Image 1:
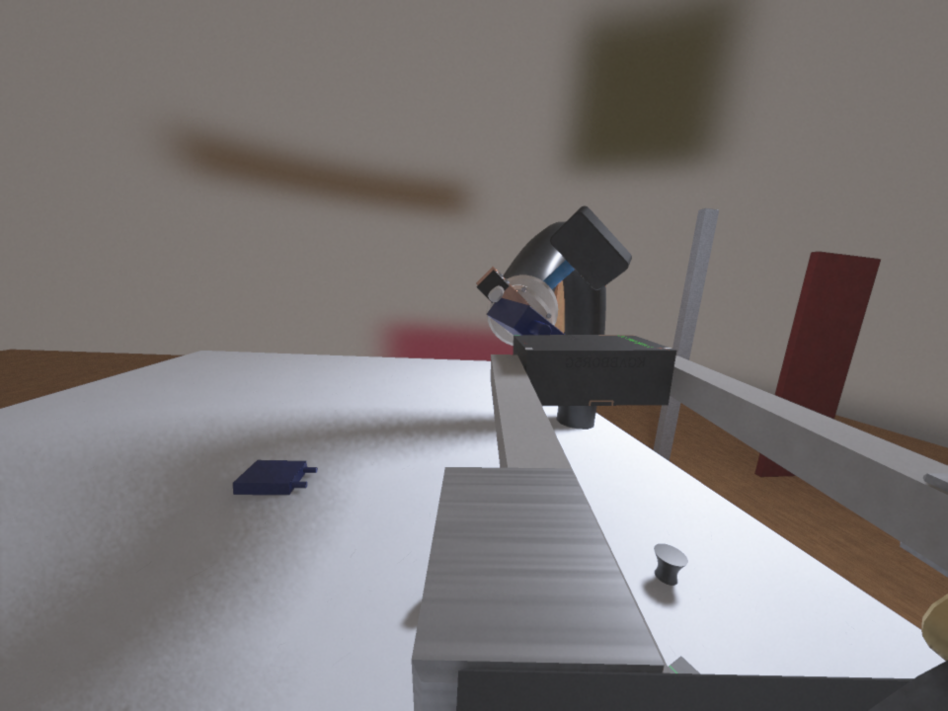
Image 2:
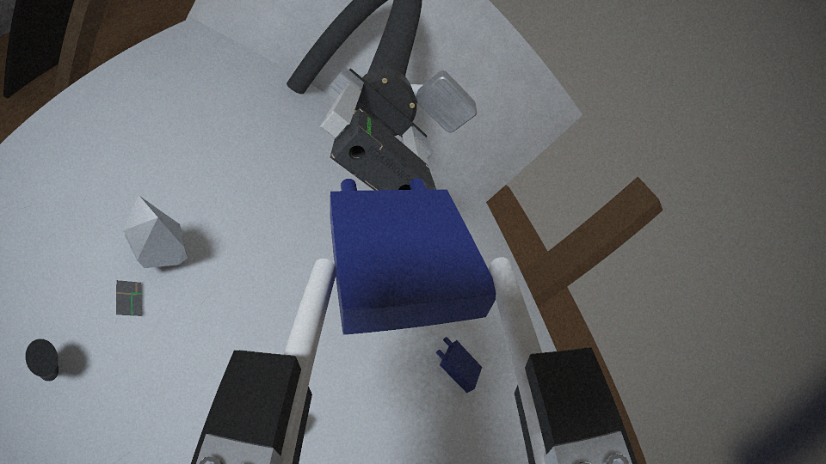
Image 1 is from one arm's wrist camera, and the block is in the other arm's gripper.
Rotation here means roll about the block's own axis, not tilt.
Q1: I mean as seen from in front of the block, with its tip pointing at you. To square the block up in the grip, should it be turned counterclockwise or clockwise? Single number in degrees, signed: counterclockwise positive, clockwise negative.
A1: -10
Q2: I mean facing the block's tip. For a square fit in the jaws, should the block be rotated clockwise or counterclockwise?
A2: Clockwise
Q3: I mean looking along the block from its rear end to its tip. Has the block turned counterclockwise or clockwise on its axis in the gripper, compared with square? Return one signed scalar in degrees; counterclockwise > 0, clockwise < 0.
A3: -10
